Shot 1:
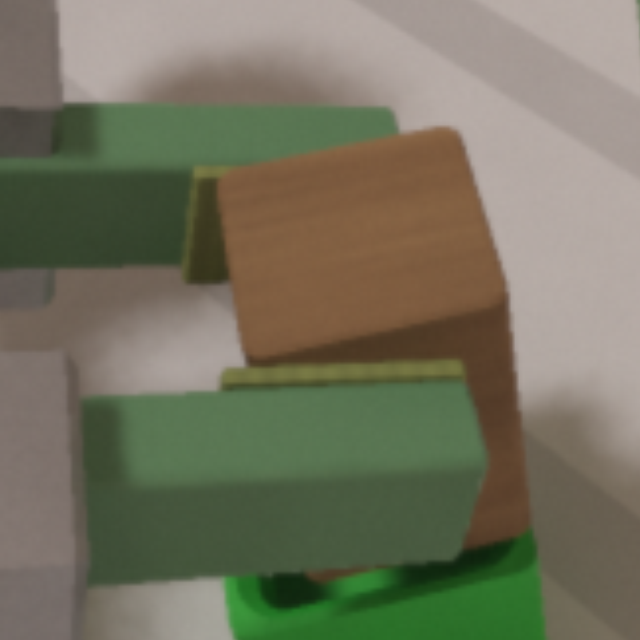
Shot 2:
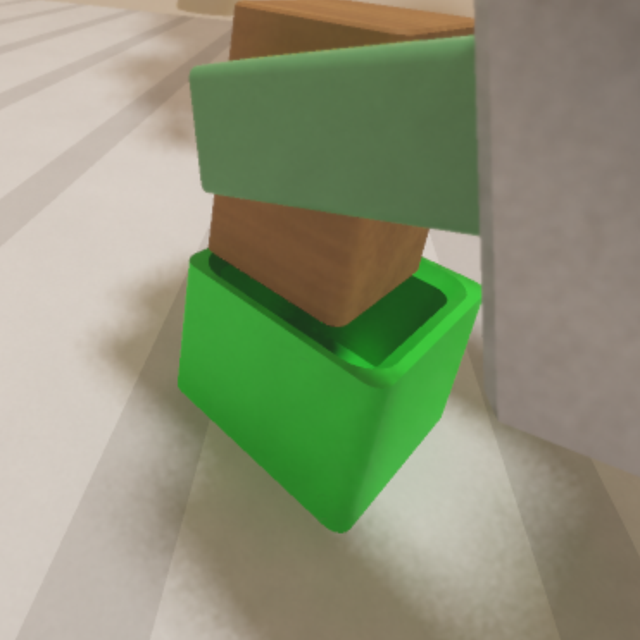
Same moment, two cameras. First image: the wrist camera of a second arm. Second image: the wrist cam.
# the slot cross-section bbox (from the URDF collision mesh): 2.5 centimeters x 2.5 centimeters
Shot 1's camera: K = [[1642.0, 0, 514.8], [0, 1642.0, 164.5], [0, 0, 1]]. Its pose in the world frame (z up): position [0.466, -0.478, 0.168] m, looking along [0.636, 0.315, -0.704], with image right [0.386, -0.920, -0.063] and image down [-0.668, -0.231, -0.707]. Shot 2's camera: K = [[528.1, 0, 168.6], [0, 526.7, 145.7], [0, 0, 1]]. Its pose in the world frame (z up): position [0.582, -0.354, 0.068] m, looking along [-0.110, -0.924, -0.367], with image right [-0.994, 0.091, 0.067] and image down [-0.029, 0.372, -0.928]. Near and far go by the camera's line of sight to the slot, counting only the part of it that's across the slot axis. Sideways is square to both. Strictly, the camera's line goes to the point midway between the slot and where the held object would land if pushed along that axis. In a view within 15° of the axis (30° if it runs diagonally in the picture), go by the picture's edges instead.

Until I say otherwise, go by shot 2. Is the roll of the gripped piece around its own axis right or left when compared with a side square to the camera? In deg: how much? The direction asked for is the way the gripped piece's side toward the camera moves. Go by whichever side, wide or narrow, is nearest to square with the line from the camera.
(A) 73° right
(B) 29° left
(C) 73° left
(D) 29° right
B

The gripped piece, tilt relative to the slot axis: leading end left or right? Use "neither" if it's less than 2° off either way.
neither

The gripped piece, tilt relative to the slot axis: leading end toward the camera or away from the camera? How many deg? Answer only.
0°

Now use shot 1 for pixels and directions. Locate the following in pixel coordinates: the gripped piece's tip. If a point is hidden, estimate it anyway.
[402, 467]

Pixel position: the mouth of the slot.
[362, 475]

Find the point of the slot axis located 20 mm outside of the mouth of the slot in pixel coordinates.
[335, 357]

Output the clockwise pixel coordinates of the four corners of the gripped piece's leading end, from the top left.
[282, 408], [483, 362], [530, 531], [311, 584]

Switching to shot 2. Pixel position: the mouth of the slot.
[334, 273]

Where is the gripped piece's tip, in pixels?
[311, 258]

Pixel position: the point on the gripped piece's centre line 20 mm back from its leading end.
[335, 135]

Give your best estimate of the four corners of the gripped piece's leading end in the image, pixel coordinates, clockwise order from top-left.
[206, 248], [294, 208], [418, 268], [335, 331]

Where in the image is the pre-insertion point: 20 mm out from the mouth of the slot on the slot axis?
[362, 146]

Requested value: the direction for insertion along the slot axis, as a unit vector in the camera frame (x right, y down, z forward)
[-0.07, 0.93, 0.37]

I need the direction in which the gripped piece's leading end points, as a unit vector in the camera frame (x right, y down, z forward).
[-0.07, 0.93, 0.37]

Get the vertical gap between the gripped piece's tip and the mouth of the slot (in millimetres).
0.1 mm

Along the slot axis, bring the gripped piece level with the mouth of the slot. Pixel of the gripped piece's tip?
[311, 259]

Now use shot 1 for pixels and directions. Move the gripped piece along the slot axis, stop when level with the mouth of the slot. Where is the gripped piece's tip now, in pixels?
[402, 468]
